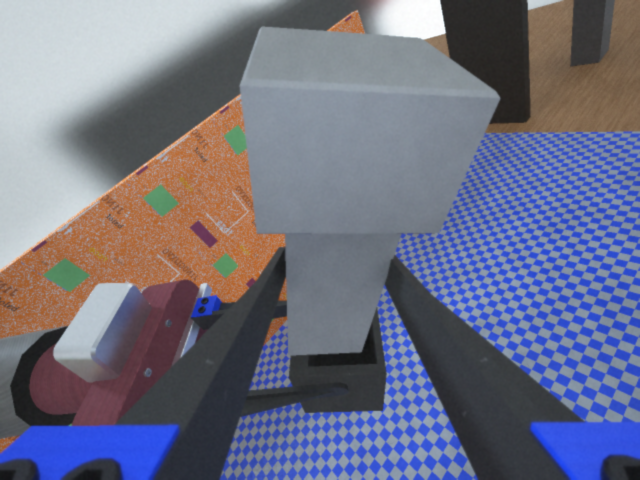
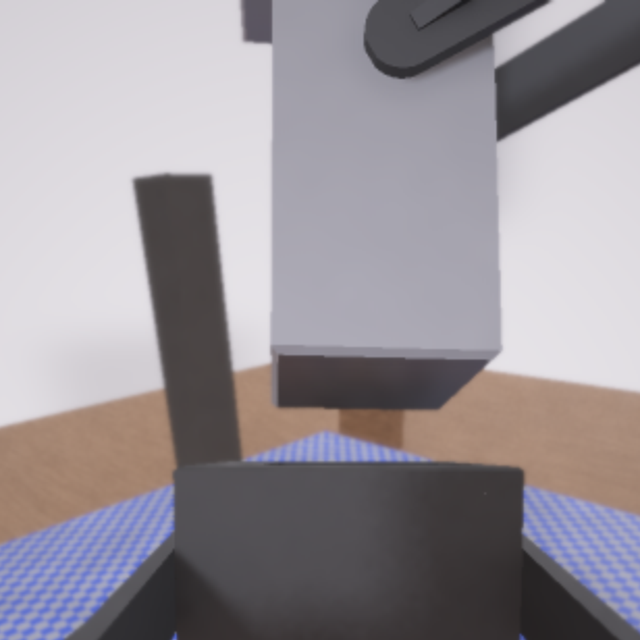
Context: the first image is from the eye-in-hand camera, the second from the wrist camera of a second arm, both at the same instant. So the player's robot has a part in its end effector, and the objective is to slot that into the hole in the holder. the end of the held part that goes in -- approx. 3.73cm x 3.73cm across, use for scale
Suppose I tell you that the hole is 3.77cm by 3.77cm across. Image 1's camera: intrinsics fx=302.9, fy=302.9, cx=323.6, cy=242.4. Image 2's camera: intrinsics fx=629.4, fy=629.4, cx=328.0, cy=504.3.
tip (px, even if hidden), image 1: (322, 322)
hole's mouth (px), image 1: (341, 333)
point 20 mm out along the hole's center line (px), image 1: (338, 314)
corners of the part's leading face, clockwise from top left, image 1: (290, 297), (349, 295), (358, 351), (290, 354)
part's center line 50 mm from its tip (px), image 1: (329, 261)
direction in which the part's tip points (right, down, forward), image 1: [-0.07, 0.71, 0.70]
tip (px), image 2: (370, 387)
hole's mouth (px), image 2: (363, 463)
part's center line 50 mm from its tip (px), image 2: (368, 136)
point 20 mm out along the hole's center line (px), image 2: (363, 364)
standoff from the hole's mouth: 14 mm
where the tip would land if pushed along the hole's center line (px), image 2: (370, 464)
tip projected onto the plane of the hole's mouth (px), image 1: (325, 335)

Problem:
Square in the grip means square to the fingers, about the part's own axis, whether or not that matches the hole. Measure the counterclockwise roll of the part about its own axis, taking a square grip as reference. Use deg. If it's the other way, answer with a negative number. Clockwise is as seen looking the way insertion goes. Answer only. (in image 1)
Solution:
4

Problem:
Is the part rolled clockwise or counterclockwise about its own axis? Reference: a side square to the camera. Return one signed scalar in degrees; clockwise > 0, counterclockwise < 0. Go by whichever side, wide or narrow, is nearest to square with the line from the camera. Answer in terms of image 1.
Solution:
-11

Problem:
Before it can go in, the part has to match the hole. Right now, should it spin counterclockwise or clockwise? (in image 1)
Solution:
clockwise

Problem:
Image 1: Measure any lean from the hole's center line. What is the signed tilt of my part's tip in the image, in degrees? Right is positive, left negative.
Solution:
-10°
